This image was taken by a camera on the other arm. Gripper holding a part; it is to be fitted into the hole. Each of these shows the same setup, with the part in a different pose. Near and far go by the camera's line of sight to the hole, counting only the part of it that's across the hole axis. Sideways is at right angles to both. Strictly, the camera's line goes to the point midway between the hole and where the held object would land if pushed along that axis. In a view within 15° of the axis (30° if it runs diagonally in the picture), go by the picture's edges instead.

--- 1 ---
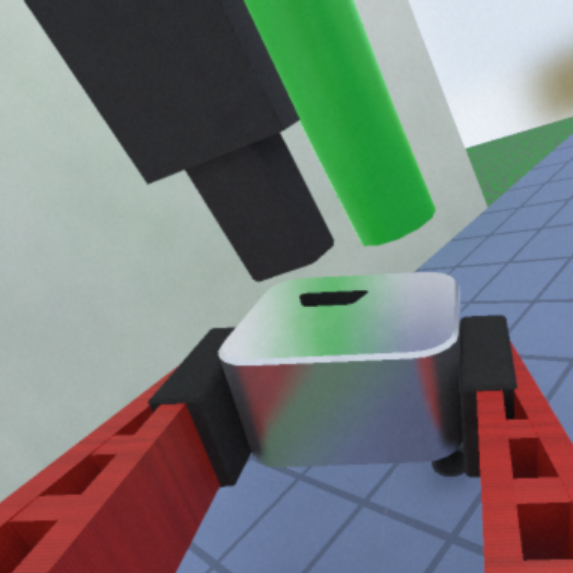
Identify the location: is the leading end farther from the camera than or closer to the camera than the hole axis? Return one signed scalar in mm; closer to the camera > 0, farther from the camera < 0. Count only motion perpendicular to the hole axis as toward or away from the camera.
23.9
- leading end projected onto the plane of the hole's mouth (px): (315, 373)

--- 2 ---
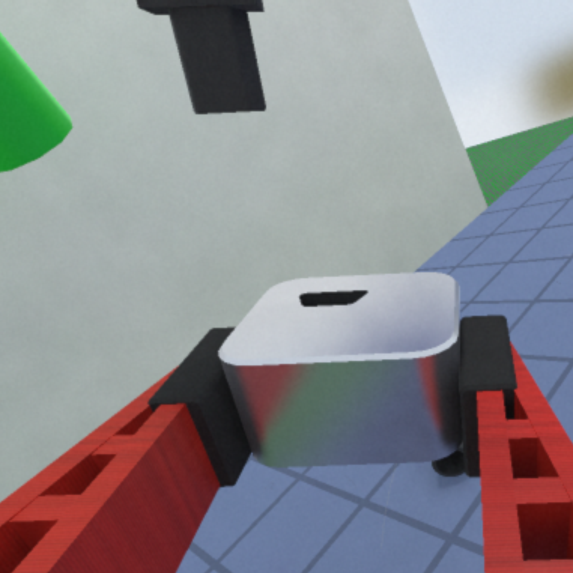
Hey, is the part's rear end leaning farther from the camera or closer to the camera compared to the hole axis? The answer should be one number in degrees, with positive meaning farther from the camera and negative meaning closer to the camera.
3
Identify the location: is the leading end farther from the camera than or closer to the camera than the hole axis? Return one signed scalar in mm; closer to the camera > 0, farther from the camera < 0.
-9.3
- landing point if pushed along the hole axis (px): (273, 288)

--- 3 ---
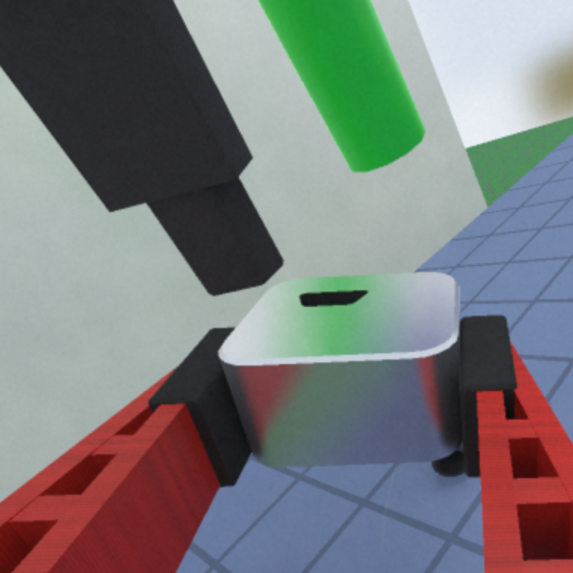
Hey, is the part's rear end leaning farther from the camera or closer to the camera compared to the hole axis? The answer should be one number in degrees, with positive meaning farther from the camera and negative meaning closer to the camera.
-7
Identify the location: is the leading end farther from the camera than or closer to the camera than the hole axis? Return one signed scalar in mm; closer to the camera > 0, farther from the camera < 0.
15.9
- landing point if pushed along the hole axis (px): (264, 356)

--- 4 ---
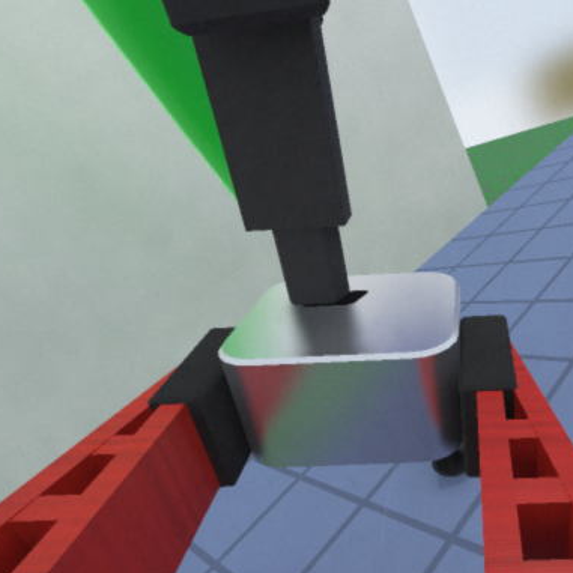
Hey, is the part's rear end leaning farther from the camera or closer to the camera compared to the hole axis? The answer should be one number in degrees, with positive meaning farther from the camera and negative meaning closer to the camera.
-1
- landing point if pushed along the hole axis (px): (317, 299)

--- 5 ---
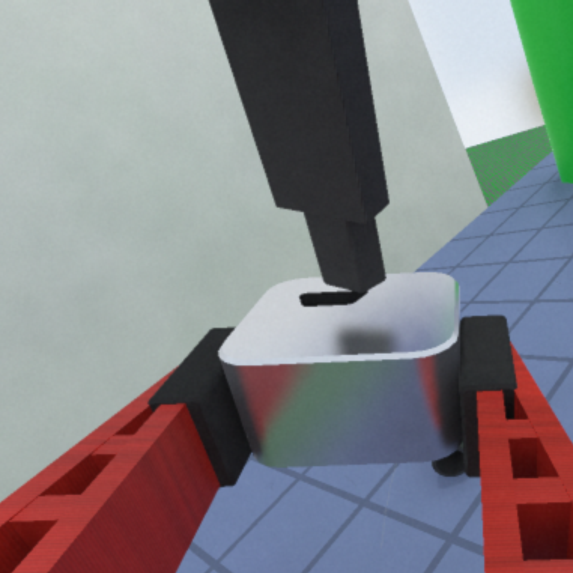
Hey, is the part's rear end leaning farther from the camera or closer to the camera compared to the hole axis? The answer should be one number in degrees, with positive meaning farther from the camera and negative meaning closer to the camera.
-13
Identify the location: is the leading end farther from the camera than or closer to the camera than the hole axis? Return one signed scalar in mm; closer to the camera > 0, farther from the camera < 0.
5.0
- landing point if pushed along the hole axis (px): (355, 306)
